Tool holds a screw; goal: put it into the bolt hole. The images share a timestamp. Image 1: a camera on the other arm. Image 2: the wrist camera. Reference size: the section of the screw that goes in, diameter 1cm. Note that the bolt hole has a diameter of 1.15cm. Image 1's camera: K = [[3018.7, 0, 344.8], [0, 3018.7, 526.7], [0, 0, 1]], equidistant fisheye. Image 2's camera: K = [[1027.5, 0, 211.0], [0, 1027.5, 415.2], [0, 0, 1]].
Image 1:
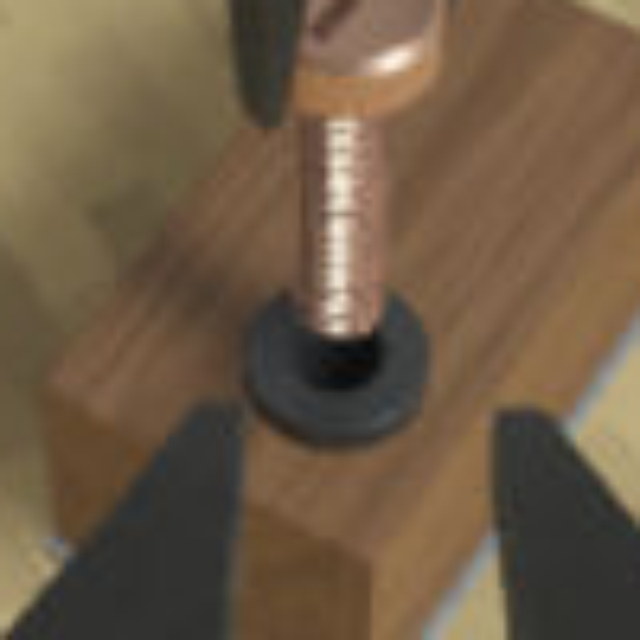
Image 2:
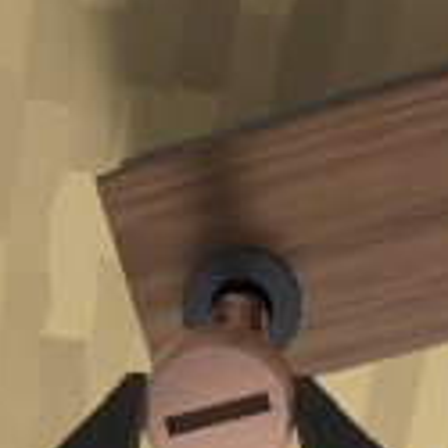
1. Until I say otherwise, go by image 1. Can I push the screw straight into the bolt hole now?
Yes. It's lined up and straight, so push it straight in.

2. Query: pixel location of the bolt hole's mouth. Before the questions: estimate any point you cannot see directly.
(337, 352)

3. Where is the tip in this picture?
(339, 303)

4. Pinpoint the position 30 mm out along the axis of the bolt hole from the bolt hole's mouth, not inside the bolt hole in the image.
(341, 196)

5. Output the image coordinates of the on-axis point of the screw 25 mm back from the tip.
(343, 169)

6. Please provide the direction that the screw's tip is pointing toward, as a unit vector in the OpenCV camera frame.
[-0.02, 0.50, 0.86]

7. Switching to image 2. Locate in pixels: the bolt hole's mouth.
(240, 309)

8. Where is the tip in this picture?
(239, 320)

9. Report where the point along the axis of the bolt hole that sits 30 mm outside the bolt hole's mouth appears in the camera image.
(231, 348)

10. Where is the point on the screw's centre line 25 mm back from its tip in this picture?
(230, 356)

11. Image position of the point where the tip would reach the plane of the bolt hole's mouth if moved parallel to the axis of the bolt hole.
(241, 309)

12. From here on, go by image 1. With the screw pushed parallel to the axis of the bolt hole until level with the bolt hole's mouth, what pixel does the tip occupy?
(338, 351)

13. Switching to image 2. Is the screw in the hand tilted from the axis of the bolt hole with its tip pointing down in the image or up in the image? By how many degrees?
0°
